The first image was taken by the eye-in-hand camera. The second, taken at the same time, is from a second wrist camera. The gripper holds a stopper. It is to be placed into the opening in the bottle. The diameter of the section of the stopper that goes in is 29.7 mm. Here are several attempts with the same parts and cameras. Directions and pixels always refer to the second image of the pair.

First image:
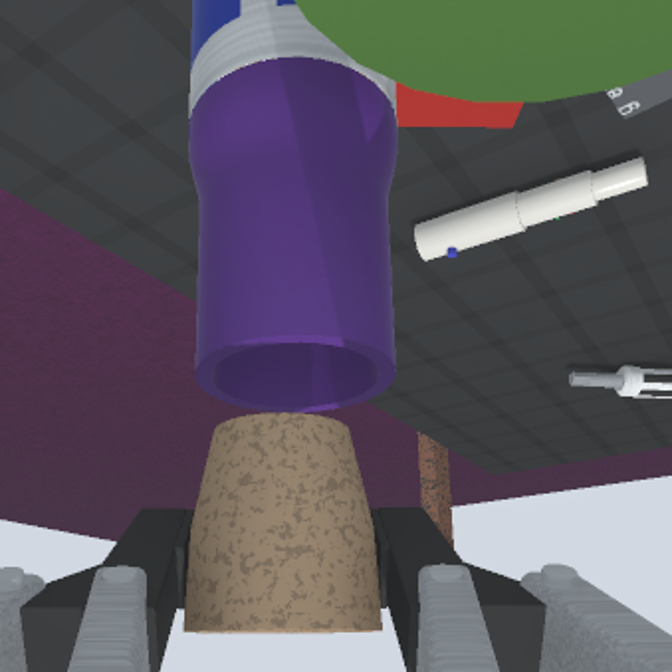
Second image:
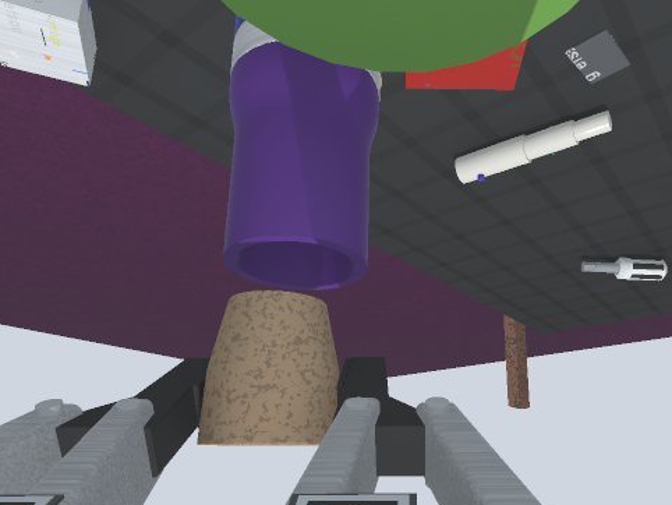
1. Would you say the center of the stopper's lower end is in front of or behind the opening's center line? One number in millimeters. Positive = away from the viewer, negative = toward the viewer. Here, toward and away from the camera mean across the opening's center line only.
-5
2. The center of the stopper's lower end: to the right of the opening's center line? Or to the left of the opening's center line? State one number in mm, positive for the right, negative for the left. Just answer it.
-4
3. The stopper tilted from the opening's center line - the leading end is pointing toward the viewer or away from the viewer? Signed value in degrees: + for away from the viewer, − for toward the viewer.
-3
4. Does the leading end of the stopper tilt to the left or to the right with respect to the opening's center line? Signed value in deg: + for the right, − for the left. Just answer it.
-1

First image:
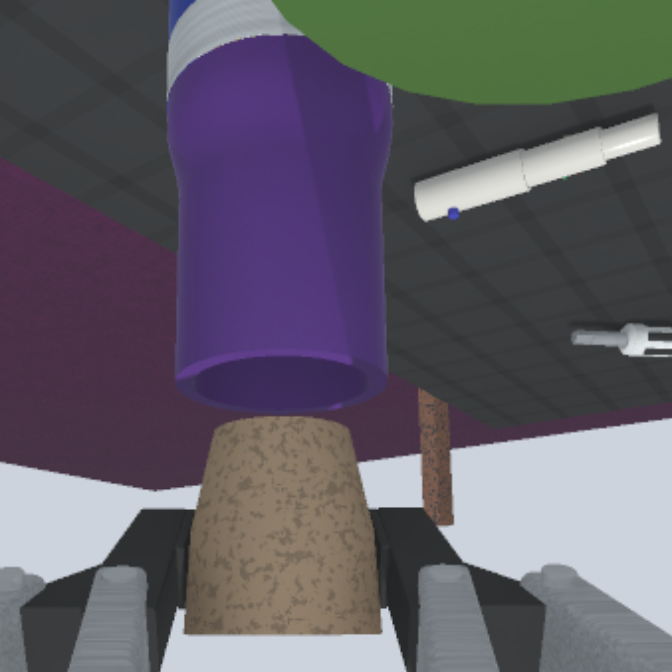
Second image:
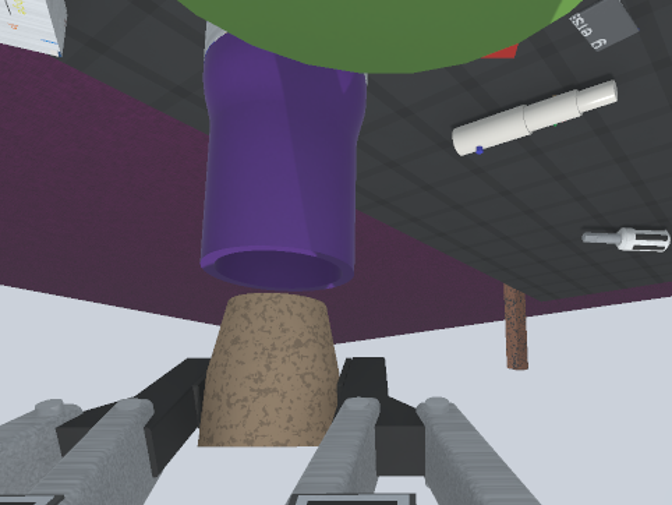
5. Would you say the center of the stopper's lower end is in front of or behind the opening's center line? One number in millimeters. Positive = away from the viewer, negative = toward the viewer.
0
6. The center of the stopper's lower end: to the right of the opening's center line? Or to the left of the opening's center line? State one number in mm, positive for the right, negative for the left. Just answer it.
0
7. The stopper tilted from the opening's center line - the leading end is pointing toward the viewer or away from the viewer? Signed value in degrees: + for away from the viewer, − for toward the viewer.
0
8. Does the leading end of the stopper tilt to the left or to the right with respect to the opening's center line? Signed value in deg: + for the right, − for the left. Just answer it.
0
